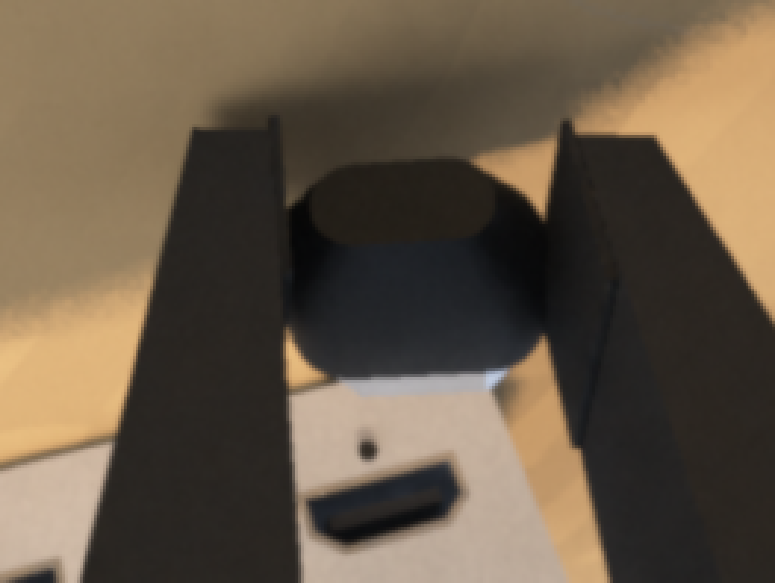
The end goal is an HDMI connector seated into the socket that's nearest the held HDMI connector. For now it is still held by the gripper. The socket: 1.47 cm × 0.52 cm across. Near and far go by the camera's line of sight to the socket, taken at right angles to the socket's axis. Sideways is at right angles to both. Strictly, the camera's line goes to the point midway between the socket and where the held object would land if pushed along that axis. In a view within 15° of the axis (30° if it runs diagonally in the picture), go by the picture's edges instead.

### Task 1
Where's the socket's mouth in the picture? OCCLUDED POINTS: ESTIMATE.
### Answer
x=386, y=505

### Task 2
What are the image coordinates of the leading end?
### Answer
x=421, y=368

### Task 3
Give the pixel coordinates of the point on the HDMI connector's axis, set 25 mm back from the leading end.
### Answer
x=404, y=215

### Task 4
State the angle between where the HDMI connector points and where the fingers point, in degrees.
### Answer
73°

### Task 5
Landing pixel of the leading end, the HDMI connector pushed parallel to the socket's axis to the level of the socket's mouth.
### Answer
x=378, y=504

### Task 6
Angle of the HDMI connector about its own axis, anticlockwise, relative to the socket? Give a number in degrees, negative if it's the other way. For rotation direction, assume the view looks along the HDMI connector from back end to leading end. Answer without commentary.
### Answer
-16

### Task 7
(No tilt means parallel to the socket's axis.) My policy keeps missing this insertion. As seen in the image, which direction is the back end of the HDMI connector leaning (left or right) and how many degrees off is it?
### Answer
Left, 10 degrees

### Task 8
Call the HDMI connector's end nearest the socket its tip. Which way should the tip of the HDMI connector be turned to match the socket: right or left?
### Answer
Left

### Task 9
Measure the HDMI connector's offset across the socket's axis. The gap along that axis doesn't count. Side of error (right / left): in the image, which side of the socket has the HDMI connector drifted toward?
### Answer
Left

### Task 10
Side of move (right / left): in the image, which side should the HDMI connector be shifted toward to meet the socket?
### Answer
Right
